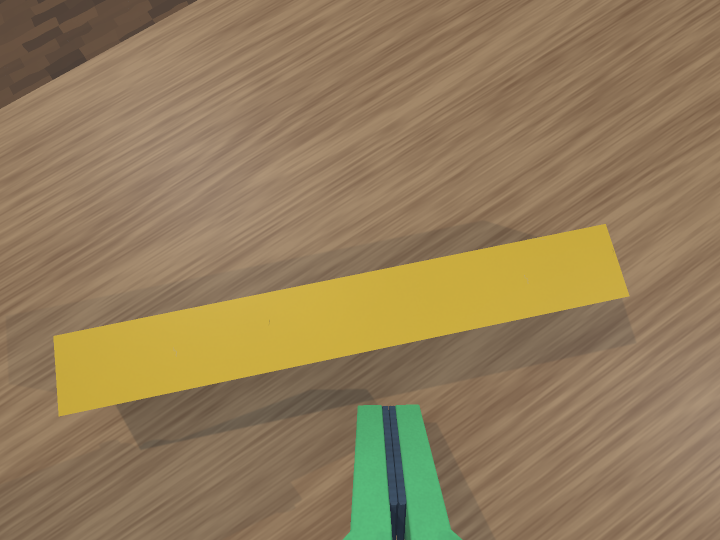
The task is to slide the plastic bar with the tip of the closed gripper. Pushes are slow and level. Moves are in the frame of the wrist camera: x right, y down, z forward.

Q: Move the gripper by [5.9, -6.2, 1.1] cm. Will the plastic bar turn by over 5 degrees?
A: Yes
